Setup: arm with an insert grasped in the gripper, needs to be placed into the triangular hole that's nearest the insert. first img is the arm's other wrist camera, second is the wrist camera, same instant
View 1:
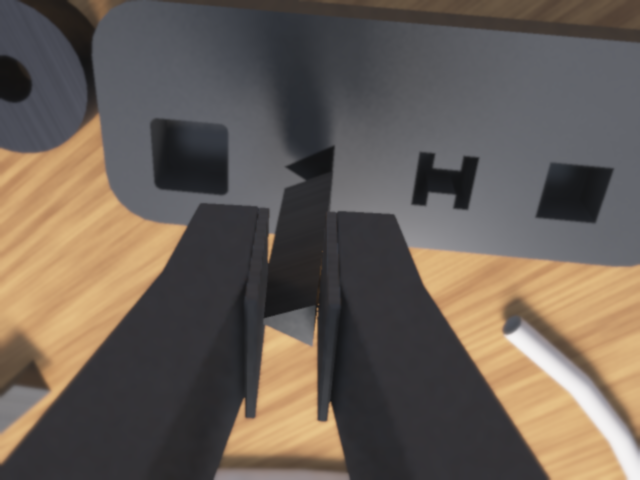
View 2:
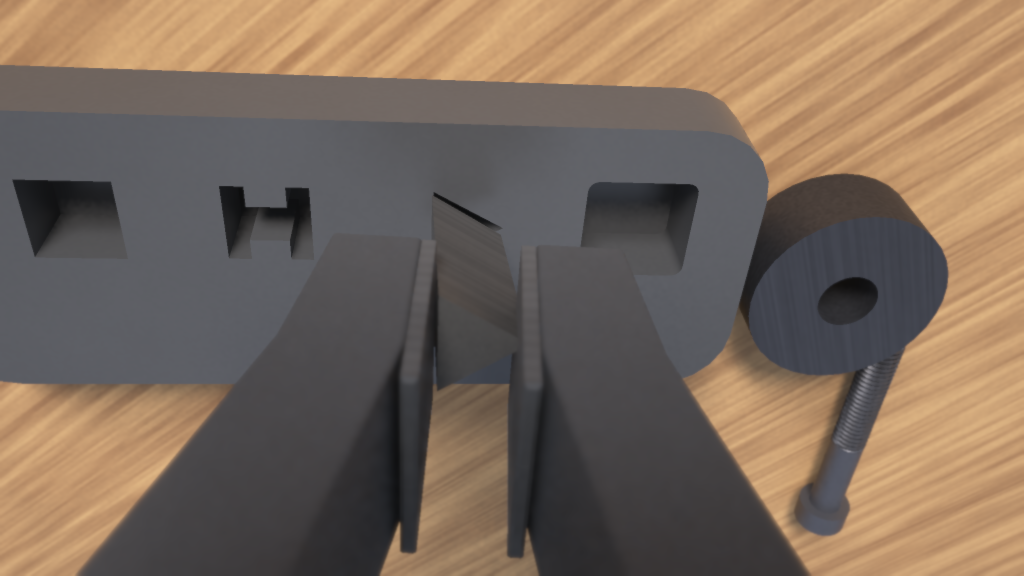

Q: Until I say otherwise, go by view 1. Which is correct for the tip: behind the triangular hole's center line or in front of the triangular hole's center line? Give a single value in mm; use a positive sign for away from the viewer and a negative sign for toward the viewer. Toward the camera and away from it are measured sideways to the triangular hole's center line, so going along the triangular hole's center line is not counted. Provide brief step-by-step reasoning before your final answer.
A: View 1: tip at (315, 191), triangular hole at (316, 169)
View 2: tip at (454, 234), triangular hole at (456, 227)
Let g be the gap along the axis, d the offset away from view 1's camera, and s the offset to the right in view 1
s ≈ 0.6 mm
In view 1 it looks 3.9 mm out along the axis: 0.41 g + 0.91 d - 0.01 s = 3.9
In view 2 it looks 0.8 mm out along the axis: 0.55 g - 0.83 d - 0.14 s = 0.8
Solving: g = 4.8 mm, d = 2.1 mm
Answer: 2.1
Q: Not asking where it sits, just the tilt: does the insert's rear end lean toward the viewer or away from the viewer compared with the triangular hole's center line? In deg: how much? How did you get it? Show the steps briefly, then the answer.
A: If it were straight, the insert would be seen about 26° from end-on
It's seen about 40° from end-on
Its rear end leans 40 - 26 = 14° away from the viewer, so its tip points toward the viewer
Answer: away, 14 deg
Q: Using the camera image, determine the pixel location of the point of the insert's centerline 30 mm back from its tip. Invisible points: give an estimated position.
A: (295, 319)
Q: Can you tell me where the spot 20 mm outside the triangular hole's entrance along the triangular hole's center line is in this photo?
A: (307, 219)
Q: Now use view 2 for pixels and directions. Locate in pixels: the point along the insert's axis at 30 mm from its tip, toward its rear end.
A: (468, 339)
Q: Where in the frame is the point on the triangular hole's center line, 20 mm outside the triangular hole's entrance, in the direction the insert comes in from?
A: (460, 323)
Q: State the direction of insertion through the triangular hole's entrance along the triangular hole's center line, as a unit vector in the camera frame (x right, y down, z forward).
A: [-0.07, -0.60, 0.80]
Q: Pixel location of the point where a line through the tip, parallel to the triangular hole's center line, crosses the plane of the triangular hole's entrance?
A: (453, 213)
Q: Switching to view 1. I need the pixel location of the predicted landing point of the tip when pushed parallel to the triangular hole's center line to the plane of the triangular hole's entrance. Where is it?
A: (317, 180)
